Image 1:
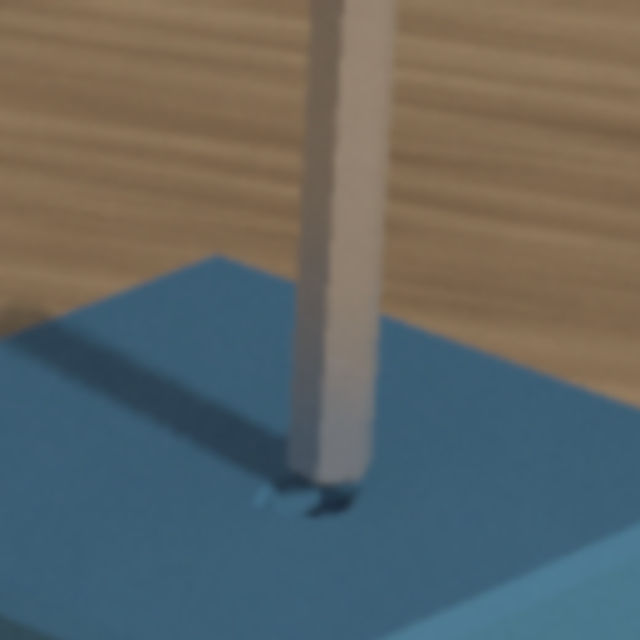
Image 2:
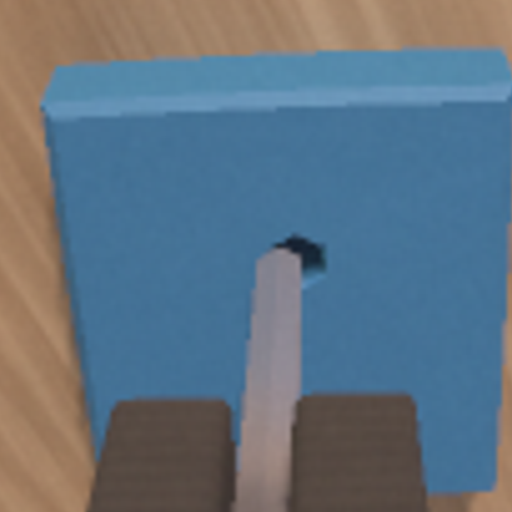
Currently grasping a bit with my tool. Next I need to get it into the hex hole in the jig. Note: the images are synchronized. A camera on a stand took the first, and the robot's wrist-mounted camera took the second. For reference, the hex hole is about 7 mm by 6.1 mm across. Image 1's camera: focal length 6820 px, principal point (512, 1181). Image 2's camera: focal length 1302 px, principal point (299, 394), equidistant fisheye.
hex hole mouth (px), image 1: (306, 496)
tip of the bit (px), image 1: (328, 469)
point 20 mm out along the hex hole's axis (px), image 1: (301, 234)
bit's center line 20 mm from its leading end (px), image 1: (342, 214)
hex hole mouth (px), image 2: (297, 262)
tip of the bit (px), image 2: (280, 268)
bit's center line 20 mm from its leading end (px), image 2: (275, 348)
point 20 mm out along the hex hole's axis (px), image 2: (297, 354)
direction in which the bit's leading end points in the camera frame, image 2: [0.01, -0.52, 0.86]
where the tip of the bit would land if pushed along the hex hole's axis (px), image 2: (280, 262)
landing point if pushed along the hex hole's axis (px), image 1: (328, 487)

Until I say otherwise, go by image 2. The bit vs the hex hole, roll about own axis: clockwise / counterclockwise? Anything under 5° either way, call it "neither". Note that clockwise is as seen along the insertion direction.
neither

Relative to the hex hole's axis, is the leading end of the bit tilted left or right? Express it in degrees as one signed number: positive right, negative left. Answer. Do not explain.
1

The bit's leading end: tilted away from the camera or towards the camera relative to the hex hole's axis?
away

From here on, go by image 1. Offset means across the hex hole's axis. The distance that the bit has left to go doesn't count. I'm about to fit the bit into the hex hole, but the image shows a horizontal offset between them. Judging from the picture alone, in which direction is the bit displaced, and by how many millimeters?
Right, 1.6 mm.

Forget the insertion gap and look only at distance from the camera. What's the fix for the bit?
Move it toward the camera.

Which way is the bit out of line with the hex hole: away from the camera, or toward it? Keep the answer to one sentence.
It is out of line away from the camera.
